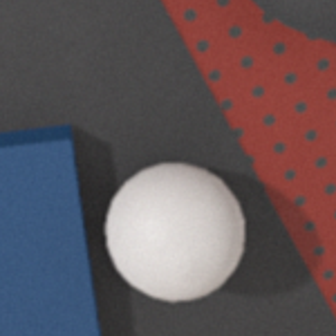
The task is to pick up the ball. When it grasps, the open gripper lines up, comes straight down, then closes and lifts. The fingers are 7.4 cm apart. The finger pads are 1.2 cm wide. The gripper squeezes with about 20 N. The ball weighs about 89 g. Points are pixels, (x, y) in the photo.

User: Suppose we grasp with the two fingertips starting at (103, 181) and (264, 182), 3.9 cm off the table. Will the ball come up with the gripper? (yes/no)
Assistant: no
